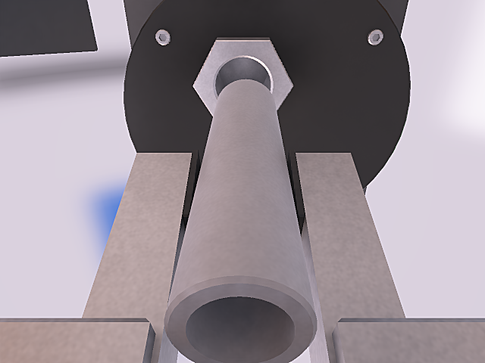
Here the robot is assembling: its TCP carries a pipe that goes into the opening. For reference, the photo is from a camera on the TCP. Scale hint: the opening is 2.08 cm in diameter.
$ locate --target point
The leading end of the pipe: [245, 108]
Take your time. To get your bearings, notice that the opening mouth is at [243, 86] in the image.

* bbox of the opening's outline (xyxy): [215, 58, 270, 112]
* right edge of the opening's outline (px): [271, 86]
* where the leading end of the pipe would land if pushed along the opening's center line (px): [245, 95]

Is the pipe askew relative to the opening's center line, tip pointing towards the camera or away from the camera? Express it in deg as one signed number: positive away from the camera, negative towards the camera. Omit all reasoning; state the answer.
0

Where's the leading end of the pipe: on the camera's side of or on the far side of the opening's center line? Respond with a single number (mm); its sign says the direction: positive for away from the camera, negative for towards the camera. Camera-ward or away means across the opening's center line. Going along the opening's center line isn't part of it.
3.6

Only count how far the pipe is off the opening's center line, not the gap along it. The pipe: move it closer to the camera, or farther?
Closer

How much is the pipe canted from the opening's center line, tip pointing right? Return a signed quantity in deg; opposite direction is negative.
1
